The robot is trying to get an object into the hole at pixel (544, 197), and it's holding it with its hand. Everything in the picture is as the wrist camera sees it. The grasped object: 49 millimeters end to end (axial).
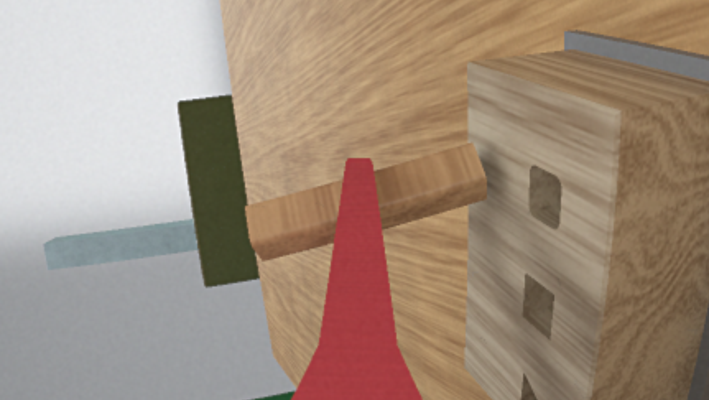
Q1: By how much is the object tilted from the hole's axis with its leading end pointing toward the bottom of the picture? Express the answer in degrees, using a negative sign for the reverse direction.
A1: -5

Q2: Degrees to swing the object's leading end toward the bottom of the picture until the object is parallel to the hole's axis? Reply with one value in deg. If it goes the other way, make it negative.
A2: +5

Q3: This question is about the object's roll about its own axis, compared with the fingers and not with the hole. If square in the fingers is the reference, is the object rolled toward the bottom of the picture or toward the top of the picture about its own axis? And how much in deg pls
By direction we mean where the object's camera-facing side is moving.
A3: 11° down

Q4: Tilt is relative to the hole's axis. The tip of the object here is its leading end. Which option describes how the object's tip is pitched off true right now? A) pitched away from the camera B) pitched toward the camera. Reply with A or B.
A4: B

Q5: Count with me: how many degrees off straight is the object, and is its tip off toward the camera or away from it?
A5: 19 degrees, toward the camera.

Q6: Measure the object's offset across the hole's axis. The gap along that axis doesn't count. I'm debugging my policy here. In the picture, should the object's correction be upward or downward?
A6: Downward

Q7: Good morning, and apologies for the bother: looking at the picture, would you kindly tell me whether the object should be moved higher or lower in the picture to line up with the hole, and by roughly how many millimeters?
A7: Lower, by 7.8 mm

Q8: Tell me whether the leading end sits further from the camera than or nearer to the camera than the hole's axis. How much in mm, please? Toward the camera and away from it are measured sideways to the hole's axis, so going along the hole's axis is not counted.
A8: 18.8 mm further

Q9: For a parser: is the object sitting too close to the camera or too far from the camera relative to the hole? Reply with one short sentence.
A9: It is too far from the camera.

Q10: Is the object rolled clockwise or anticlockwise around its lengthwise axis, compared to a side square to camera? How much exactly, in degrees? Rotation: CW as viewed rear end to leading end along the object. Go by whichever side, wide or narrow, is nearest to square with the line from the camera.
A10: 29° anticlockwise
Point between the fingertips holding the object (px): (358, 183)
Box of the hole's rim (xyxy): [528, 162, 562, 233]
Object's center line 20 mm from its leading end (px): (388, 197)
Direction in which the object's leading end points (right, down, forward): [0.96, -0.27, -0.05]
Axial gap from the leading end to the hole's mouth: 2.7 mm
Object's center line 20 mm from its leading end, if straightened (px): (391, 187)
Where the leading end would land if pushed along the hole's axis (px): (490, 168)
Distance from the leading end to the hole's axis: 20.3 mm
